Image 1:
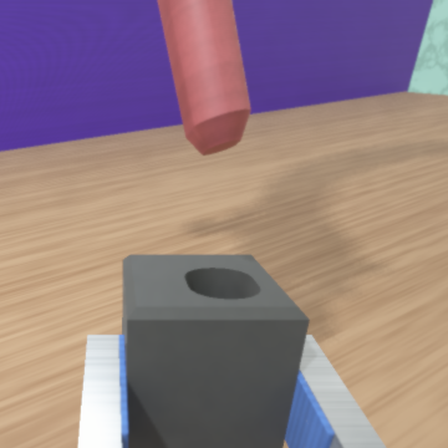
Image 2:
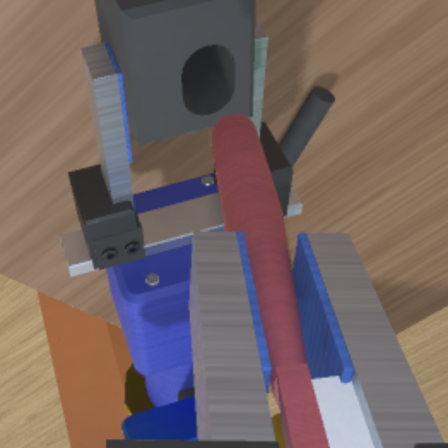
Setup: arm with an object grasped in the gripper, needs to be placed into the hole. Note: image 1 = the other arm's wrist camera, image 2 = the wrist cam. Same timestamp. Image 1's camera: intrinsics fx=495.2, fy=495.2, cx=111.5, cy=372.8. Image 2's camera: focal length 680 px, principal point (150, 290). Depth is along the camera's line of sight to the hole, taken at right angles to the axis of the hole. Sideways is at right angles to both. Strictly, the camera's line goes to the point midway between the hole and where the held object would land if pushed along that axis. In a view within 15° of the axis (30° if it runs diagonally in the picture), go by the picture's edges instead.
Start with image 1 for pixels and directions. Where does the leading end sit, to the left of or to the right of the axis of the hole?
left

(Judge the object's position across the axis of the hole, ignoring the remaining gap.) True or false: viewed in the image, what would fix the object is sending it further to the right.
True

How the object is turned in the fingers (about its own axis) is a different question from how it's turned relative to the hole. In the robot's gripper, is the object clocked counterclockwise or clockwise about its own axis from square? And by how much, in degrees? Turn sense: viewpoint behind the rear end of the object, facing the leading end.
counterclockwise, 10.9 deg

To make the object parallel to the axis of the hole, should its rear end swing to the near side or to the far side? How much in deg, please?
near side, 11.9 deg

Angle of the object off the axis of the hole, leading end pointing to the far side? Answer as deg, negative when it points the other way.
-11.9
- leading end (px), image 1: (221, 147)
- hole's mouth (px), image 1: (221, 282)
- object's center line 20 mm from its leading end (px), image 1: (198, 29)
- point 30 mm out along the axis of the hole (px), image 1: (238, 122)
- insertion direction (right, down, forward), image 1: [0.00, 0.88, 0.48]
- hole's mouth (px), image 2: (208, 81)
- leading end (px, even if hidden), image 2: (233, 141)
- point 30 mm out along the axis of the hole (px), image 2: (251, 148)
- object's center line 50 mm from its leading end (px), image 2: (260, 253)
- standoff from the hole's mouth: 25.8 mm
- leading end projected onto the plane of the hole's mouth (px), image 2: (198, 83)
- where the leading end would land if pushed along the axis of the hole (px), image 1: (208, 282)

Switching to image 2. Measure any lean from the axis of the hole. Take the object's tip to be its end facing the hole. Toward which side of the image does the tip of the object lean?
Right

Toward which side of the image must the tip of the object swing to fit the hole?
Left
